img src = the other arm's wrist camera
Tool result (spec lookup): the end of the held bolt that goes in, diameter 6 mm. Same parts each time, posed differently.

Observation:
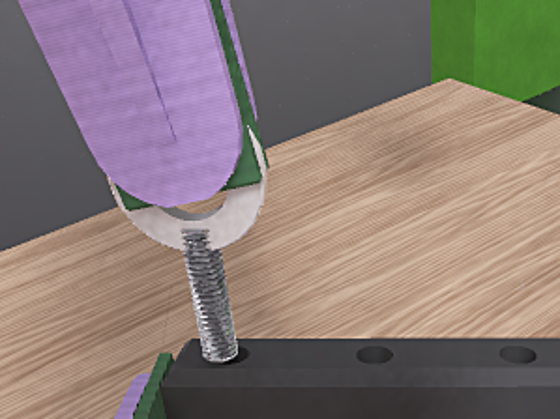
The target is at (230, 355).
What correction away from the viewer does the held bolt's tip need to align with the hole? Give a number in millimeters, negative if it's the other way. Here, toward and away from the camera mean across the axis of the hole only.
1.0
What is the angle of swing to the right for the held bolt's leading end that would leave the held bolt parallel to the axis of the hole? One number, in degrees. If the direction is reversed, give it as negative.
-1
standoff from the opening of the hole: 1.0 mm

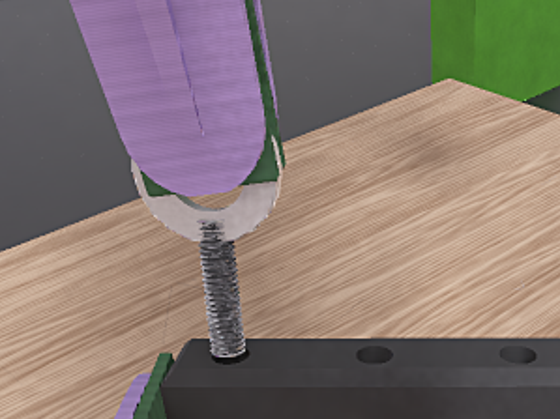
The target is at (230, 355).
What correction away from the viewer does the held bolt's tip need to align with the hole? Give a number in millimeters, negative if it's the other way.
0.0
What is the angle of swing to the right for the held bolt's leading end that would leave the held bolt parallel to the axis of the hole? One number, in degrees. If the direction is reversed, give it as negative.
2
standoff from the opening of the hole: 0.7 mm

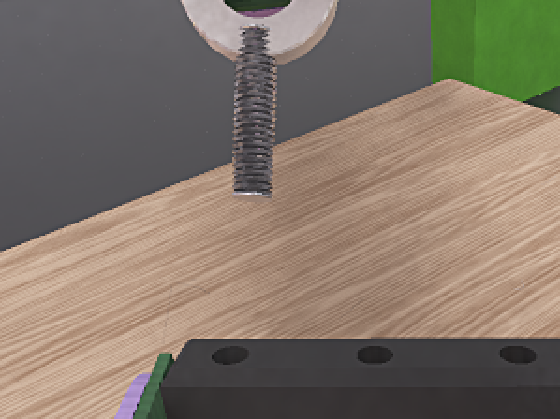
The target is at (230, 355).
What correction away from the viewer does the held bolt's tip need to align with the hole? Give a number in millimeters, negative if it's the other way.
6.6
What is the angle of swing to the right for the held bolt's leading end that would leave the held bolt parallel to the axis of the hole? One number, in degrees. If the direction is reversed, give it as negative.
9
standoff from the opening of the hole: 28.6 mm

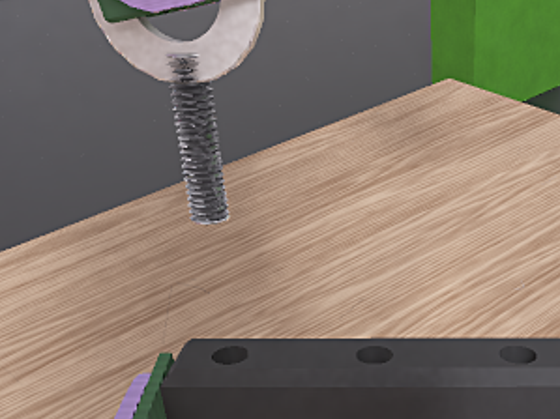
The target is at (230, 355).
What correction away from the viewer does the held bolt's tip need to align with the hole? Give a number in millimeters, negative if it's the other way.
0.0
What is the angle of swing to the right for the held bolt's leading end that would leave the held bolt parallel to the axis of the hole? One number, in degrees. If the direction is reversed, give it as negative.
0
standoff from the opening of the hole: 24.1 mm

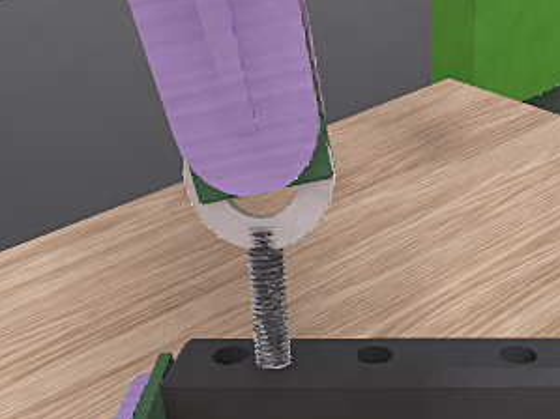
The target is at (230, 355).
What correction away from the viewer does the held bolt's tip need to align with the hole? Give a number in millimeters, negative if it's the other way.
6.1
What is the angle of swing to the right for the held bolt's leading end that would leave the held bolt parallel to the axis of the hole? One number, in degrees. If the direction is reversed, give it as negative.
2
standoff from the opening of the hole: 0.6 mm

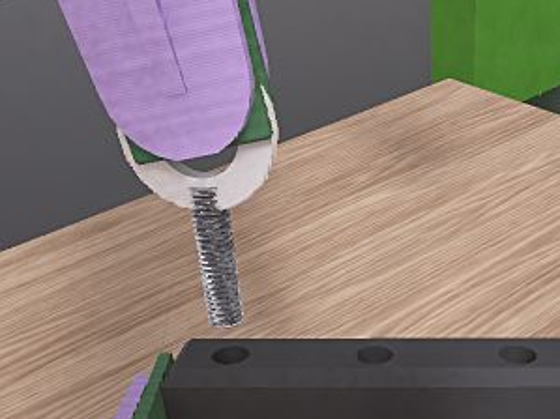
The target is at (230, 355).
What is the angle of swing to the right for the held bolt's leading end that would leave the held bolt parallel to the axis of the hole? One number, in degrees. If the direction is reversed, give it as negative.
0
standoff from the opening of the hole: 6.6 mm

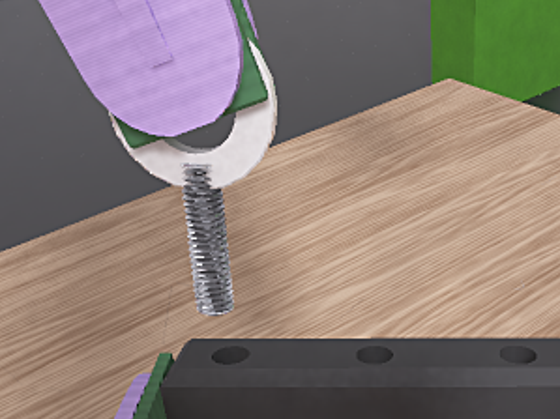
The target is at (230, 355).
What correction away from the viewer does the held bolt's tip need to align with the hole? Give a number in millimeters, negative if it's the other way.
3.7
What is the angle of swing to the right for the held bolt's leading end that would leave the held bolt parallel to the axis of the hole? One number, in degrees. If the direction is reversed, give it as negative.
2
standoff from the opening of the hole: 10.7 mm

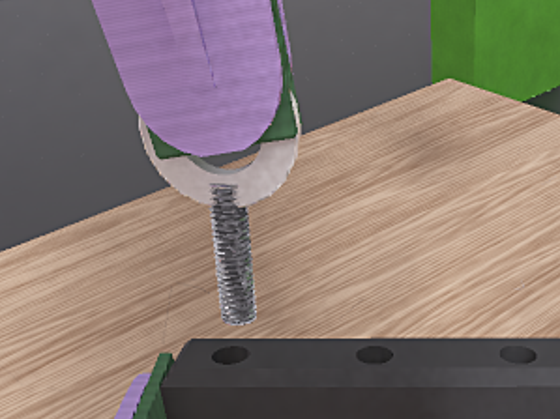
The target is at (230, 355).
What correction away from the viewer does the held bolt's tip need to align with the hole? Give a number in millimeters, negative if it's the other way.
0.8
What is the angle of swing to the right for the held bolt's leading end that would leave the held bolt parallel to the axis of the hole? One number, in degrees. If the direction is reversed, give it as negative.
2
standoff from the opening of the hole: 7.1 mm
